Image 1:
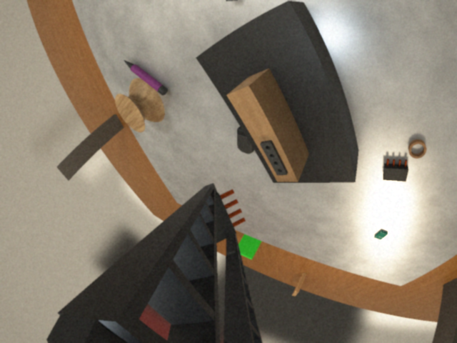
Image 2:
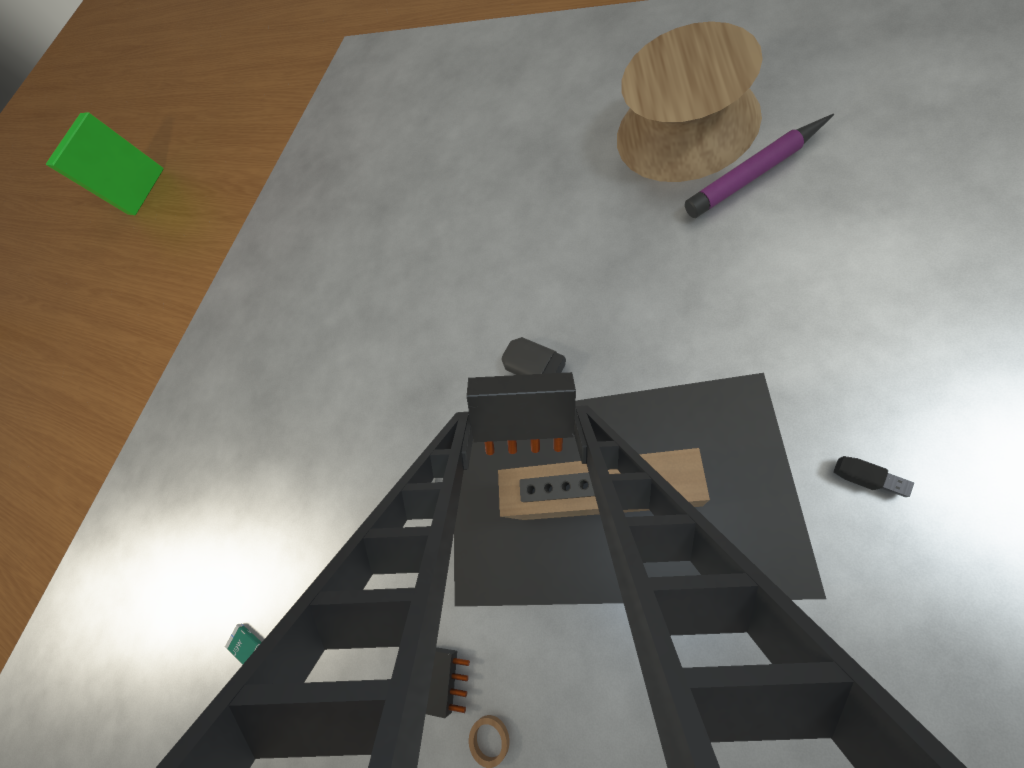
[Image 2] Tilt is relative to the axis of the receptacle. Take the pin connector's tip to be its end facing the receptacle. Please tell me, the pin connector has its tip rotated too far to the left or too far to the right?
Too far to the left.

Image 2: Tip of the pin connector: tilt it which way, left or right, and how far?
12.7° to the right

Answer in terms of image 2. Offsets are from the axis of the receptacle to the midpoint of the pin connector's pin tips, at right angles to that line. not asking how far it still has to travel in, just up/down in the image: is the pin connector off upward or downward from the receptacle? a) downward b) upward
b

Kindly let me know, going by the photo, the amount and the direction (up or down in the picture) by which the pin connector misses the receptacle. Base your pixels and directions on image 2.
Up, 7.8 mm

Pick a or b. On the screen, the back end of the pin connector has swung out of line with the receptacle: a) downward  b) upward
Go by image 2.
b

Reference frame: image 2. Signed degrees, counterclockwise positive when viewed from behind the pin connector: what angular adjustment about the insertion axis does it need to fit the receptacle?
-3.5

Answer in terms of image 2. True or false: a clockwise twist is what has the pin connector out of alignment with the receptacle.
False

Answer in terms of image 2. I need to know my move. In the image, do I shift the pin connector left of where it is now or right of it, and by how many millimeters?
Right of it, 1.0 mm
